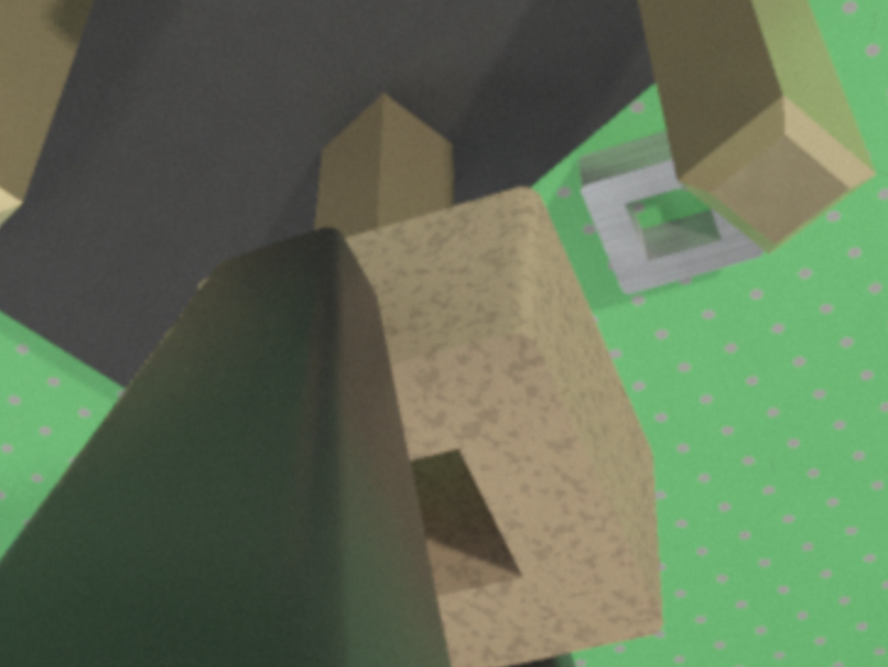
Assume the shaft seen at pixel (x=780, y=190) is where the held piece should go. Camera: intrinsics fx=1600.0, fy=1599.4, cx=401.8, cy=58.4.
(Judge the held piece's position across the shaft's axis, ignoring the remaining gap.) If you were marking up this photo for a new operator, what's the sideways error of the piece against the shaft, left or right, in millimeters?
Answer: Left, 33 mm
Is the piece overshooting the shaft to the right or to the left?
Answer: left
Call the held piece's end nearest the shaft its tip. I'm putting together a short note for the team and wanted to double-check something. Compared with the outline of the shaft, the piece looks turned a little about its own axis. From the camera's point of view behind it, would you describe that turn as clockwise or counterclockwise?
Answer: Clockwise
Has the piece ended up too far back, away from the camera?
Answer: Yes
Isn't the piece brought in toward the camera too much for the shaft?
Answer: No
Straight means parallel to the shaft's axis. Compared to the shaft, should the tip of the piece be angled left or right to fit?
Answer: Left.
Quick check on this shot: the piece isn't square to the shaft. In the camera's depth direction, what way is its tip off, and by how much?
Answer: Away from the camera, 4.6°
